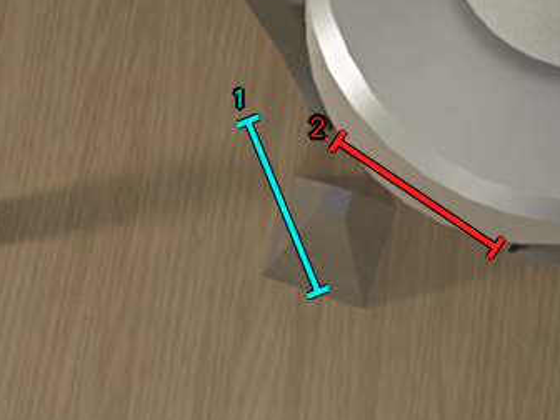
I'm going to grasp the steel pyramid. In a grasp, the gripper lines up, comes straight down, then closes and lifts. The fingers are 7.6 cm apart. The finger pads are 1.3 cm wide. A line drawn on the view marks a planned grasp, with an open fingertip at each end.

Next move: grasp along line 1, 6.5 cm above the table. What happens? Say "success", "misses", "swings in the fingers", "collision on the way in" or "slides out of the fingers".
slides out of the fingers
